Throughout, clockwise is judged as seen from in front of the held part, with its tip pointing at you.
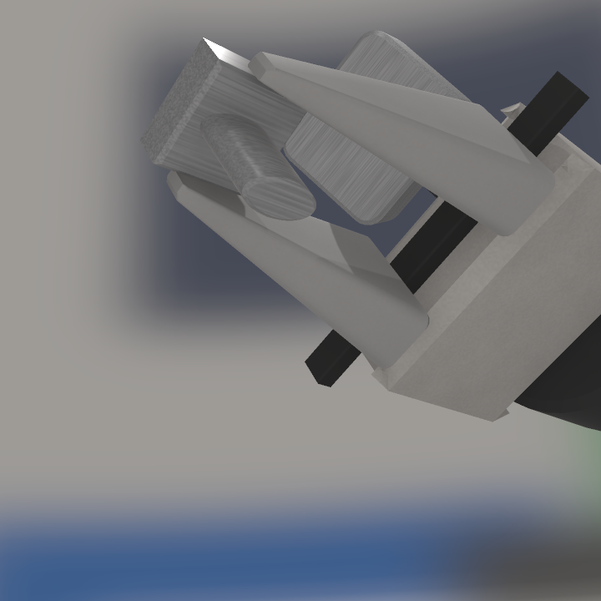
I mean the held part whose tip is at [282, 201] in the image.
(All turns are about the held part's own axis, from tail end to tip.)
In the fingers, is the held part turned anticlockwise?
yes
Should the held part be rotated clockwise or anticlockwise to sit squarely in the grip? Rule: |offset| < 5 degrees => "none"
none
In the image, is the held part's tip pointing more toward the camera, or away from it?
toward
